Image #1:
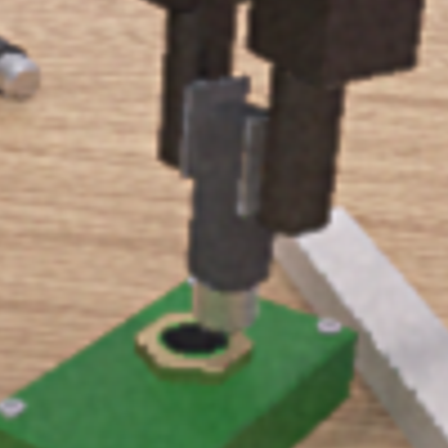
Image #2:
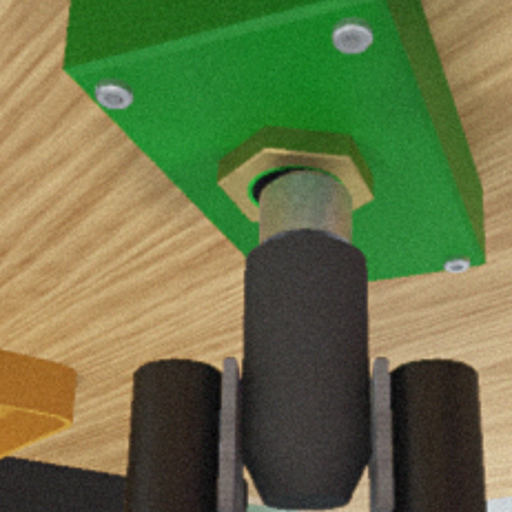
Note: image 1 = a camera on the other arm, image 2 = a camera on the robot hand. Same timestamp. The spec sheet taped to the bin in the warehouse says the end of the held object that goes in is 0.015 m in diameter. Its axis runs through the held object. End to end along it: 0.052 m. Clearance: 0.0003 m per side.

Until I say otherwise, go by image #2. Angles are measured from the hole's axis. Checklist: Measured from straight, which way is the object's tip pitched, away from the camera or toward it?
The tip is pitched 2° away from the camera.
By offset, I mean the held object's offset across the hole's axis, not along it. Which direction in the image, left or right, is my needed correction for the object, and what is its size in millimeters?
Left, 2 mm
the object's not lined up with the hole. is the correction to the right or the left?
to the left
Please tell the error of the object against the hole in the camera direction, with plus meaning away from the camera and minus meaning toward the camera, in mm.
-7 mm
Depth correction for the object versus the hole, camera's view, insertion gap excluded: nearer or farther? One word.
farther
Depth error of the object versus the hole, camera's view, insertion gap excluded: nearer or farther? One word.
nearer
